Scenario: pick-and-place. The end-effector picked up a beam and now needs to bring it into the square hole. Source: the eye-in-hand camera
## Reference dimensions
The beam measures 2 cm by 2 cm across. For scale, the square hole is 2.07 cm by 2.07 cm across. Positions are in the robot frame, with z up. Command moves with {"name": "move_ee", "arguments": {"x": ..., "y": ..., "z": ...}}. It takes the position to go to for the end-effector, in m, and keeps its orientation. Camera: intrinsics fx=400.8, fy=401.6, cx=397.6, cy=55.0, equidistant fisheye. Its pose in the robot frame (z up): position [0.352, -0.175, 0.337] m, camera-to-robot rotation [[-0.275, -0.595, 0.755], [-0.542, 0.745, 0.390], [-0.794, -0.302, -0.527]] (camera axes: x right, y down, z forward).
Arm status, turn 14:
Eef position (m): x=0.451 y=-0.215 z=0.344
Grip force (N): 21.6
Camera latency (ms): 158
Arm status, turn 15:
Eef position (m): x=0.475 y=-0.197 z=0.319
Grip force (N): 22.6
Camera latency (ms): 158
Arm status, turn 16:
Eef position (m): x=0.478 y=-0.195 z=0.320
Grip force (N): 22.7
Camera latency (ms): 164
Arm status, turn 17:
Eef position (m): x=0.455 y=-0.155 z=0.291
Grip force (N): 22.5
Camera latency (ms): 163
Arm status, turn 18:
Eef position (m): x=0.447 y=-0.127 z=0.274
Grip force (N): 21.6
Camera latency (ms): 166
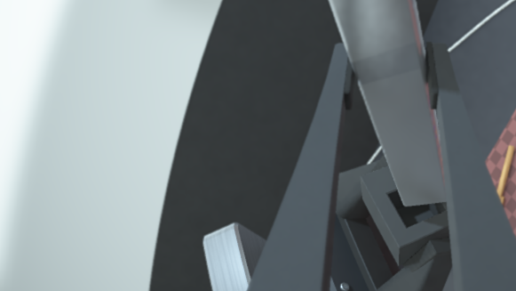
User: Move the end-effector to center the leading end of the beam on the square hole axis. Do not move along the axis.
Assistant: {"name": "move_ee", "arguments": {"x": 0.447, "y": -0.125, "z": 0.277}}

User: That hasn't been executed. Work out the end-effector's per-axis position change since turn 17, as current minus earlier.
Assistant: x=-0.008 y=0.028 z=-0.017

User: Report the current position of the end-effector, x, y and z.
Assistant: x=0.447 y=-0.127 z=0.274
